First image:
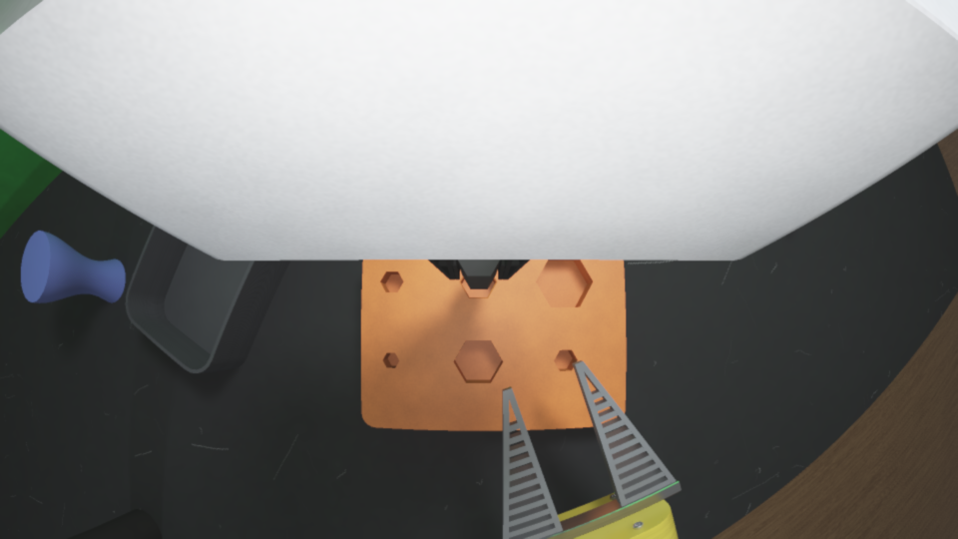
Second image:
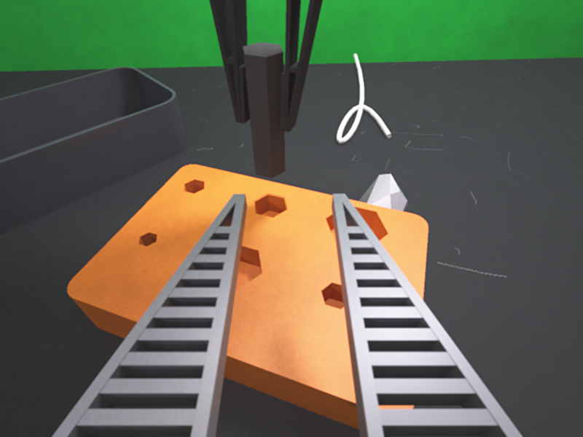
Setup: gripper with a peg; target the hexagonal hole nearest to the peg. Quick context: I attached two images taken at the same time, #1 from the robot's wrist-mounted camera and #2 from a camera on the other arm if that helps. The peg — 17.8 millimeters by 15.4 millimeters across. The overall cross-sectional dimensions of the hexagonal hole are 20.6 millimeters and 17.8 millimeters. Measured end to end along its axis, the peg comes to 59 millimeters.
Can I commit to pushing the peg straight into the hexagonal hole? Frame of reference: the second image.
Yes. It's lined up and straight, so slide it straight in.

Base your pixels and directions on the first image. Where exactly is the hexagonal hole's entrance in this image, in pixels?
(478, 281)

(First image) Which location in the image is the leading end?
(479, 274)

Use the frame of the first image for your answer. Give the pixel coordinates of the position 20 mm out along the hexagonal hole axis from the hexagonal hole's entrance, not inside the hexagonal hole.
(478, 277)

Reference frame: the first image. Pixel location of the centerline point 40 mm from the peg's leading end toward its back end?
(479, 263)

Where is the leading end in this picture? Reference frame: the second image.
(269, 168)

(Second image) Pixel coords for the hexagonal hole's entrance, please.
(270, 204)

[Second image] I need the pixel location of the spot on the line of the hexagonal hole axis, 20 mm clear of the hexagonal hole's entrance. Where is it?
(268, 178)

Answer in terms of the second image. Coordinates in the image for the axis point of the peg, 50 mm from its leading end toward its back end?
(264, 72)

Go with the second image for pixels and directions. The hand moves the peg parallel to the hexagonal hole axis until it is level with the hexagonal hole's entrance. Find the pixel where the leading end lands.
(271, 204)

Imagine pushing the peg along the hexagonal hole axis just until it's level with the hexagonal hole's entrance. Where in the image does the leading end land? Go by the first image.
(479, 280)
